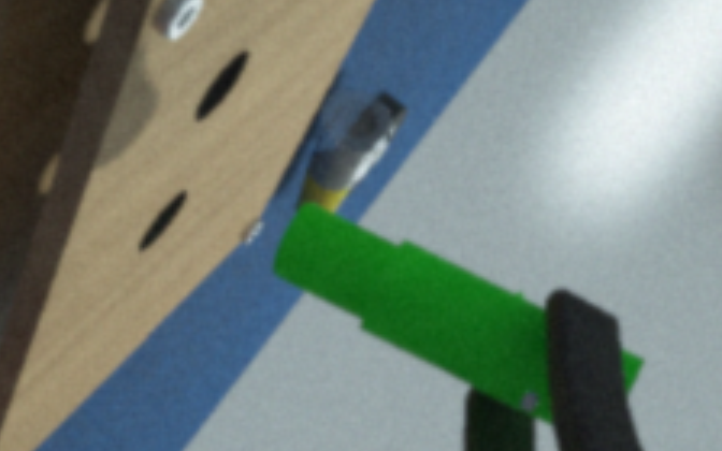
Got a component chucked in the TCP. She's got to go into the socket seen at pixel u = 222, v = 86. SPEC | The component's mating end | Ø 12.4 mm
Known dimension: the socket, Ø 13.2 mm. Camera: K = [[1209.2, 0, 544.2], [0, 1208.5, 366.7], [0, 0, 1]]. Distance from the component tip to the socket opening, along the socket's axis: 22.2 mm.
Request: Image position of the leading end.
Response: (292, 238)

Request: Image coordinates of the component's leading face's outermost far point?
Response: (301, 242)

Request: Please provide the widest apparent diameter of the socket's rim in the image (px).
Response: 87 px

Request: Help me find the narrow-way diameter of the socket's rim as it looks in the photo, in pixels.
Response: 21 px

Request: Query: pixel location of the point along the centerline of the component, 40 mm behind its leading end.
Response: (533, 360)

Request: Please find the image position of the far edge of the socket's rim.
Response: (229, 93)

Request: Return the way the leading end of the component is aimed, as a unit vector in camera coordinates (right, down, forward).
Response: [-0.89, -0.45, 0.02]

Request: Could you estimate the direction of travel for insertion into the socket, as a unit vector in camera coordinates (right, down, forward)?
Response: [-0.79, -0.60, -0.11]

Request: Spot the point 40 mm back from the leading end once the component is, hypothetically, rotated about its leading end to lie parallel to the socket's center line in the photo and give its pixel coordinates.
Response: (508, 398)

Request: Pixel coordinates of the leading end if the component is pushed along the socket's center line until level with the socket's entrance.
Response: (168, 146)

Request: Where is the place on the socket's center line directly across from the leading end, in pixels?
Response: (342, 177)

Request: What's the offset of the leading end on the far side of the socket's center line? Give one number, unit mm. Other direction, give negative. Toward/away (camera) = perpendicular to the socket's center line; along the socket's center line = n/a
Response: -4.2

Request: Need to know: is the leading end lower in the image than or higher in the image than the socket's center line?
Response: lower

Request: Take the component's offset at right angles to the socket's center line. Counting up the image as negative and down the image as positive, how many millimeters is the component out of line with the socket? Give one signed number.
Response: +11.8 mm

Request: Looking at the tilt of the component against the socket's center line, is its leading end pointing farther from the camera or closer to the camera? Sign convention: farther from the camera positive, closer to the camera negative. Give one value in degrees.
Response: 7.9

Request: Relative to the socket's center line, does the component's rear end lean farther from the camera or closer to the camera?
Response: closer

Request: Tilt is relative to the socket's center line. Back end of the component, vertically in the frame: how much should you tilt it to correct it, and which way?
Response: 10.0°, down

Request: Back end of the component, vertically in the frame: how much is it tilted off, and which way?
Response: 10.0°, up
